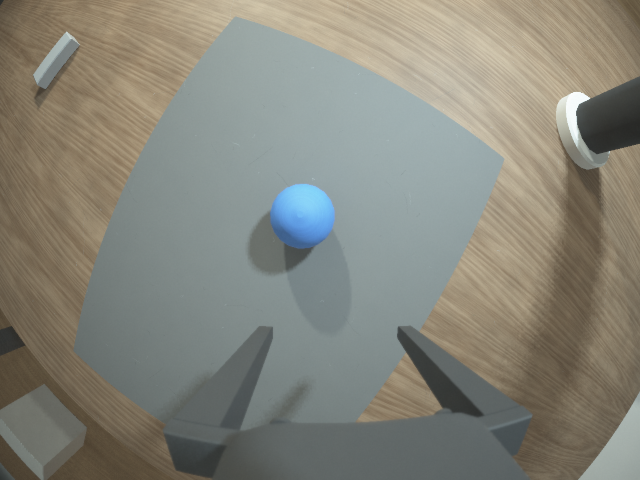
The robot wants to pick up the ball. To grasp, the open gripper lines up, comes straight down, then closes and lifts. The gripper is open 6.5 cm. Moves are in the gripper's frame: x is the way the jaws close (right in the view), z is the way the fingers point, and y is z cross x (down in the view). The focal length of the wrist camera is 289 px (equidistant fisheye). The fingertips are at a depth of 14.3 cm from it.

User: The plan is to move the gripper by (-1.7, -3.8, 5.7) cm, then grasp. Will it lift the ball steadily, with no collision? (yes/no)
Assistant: no

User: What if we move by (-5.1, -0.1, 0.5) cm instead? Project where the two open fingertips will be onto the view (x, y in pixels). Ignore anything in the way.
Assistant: (187, 321) and (301, 327)

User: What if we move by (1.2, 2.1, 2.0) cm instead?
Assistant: (299, 353) and (405, 351)

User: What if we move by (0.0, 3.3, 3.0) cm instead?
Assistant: (281, 362) and (381, 362)

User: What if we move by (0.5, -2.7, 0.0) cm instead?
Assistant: (281, 281) and (409, 281)
